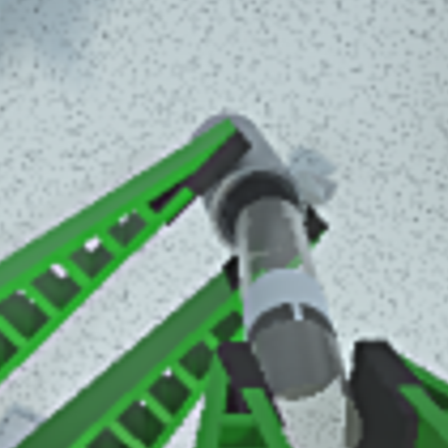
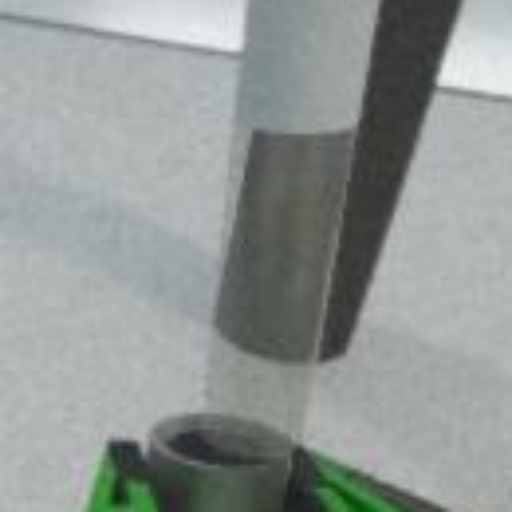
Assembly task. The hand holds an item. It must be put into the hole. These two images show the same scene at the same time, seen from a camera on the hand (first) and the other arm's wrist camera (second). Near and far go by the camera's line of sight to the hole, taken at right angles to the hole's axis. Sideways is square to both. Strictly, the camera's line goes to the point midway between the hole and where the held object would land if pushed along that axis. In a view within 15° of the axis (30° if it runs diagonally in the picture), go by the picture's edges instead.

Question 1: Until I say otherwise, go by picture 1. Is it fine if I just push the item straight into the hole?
No. Tilt the item's tail end 5° to the right, pivoting on its tip. Move the item 0.5 mm to the left and 4.8 mm toward the viewer. Then guide it straight in.
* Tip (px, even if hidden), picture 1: [268, 228]
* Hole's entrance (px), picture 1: [257, 211]
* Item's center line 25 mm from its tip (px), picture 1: [275, 263]
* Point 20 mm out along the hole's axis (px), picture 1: [270, 235]
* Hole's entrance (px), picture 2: [219, 439]
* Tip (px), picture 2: [250, 437]
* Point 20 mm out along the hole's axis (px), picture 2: [235, 323]
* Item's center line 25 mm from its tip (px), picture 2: [270, 293]
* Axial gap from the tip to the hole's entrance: 0.8 mm
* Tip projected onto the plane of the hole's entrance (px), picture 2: [249, 442]
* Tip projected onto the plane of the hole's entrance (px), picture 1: [268, 227]
